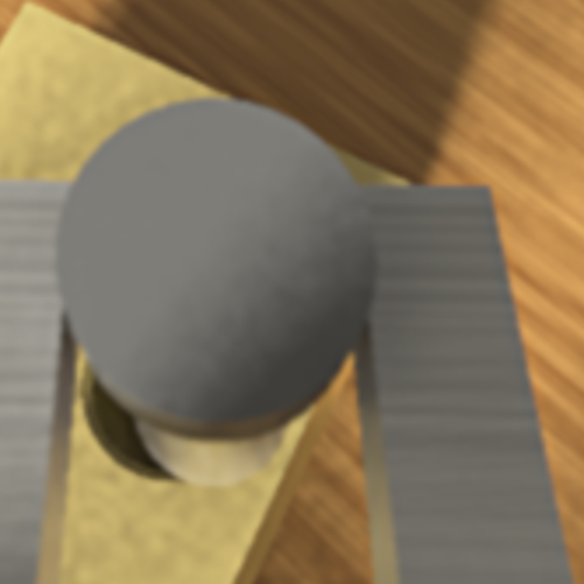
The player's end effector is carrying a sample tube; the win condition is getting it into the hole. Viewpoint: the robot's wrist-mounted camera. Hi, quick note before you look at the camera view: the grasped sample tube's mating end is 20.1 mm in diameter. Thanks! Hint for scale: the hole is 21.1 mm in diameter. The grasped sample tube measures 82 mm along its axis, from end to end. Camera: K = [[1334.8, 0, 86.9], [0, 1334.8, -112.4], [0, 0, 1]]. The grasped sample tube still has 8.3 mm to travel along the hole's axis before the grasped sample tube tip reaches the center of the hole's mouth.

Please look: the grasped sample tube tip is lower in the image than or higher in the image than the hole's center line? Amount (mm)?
Lower, 3 mm
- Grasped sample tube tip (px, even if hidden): x=211, y=401
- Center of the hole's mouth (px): x=166, y=386
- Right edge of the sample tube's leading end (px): x=282, y=401
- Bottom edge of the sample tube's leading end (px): x=214, y=478
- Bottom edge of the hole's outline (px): x=169, y=470
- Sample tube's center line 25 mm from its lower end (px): x=212, y=370
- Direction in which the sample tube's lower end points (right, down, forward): [0.08, 0.48, 0.88]
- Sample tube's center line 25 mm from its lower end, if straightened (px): x=194, y=371
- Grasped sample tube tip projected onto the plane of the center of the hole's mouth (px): x=216, y=410
